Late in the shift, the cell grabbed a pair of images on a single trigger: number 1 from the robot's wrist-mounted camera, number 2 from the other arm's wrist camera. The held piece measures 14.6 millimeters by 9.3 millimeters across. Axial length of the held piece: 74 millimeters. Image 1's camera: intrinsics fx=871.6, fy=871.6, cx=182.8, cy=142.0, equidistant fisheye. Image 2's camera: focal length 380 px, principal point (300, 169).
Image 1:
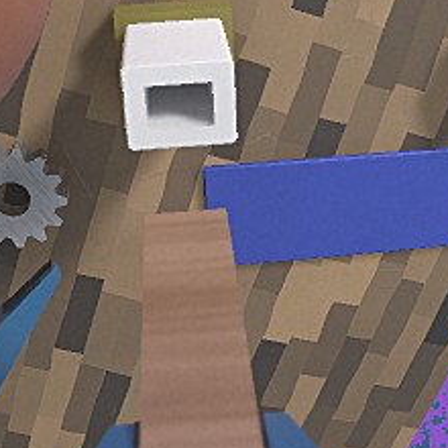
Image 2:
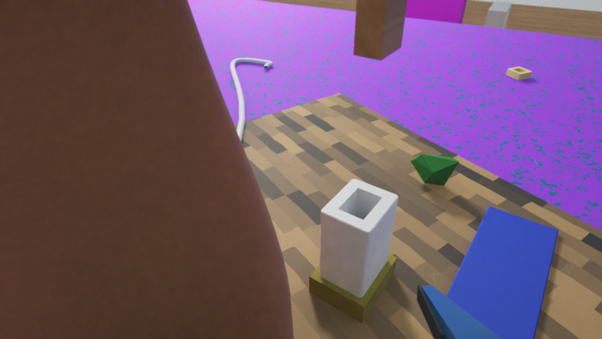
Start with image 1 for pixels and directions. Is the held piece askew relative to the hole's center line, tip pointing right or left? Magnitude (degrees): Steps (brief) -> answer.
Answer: Tip at (186, 234)
50 mm back along its center line: (199, 416)
If it were straight, that would be at (200, 417)
The difference has a component of 1.4 px left
At about 7.57 px/mm, that's 1.4 / 7.57 = 0.2 mm
Its rear end leans asin(0.2 / 50) = 0° that way
So: 0 degrees

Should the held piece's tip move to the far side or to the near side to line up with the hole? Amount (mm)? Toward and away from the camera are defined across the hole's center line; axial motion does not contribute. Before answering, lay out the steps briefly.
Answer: Image 1: tip at (186, 234), hole at (179, 106)
Image 2: tip at (377, 51), hole at (360, 203)
Let g be the gap along the axis, d the offset away from image 1's camera, and s the offset to the right in image 1
s ≈ -0.6 mm
In image 1 it looks 23.2 mm out along the axis: 0.36 g + 0.93 d = 23.2
In image 2 it looks 47.7 mm out along the axis: 0.77 g - 0.26 d + 0.58 s = 47.7
Solving: g = 62.6 mm, d = 0.7 mm
So: near side, 0.7 mm

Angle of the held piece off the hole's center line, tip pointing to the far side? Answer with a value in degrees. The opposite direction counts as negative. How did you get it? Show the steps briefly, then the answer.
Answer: If it were straight, the held piece would be seen about 29° from end-on
It's seen about 29° from end-on
Its rear end leans 29 - 29 = 0°
So: 0
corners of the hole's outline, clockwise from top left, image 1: (143, 86), (212, 81), (215, 125), (147, 130)
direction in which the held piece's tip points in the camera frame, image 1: [-0.03, -0.39, 0.92]
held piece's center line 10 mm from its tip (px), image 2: (380, 17)
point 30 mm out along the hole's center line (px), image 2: (366, 139)
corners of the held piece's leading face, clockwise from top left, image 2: (353, 55), (374, 42), (401, 47), (380, 60)
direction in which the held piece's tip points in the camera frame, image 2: [0.02, 0.82, 0.57]
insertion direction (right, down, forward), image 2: [0.01, 0.82, 0.57]
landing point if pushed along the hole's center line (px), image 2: (361, 204)
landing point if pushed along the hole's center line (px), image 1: (177, 109)
